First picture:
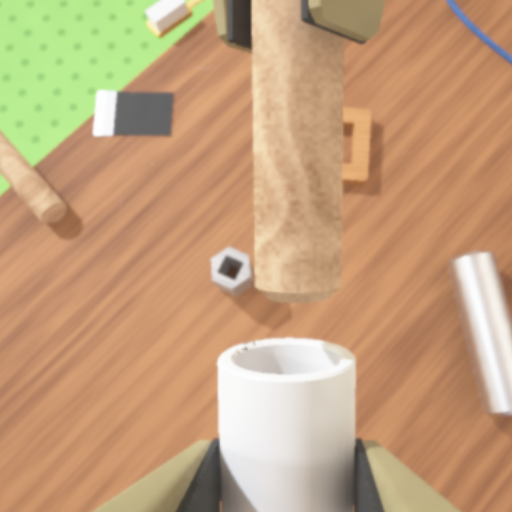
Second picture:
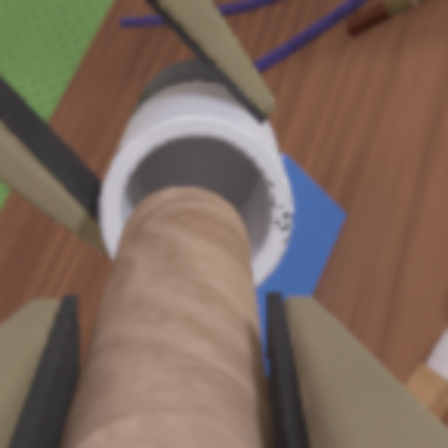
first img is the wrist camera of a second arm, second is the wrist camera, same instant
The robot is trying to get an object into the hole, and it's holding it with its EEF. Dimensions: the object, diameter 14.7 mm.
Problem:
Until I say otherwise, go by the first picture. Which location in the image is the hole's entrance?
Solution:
(287, 356)
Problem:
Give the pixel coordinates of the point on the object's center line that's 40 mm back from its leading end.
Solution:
(298, 53)
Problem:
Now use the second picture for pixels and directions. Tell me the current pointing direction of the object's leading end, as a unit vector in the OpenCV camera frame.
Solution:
[-0.01, 0.02, 1.00]
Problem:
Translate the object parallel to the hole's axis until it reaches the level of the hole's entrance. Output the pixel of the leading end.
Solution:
(186, 225)
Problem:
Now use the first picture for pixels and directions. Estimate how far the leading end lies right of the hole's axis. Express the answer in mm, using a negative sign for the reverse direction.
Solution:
1.9
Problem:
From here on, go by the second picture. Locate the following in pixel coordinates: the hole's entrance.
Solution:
(196, 212)
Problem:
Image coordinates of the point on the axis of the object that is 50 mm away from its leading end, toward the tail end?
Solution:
(170, 432)
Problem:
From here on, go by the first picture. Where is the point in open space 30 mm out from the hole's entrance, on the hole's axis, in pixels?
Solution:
(286, 180)
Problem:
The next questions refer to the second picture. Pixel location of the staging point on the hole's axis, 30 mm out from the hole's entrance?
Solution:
(193, 285)
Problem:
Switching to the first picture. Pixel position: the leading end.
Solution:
(298, 296)
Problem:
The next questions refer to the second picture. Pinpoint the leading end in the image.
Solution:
(184, 247)
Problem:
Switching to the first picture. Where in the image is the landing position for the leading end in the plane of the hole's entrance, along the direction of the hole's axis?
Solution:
(298, 355)
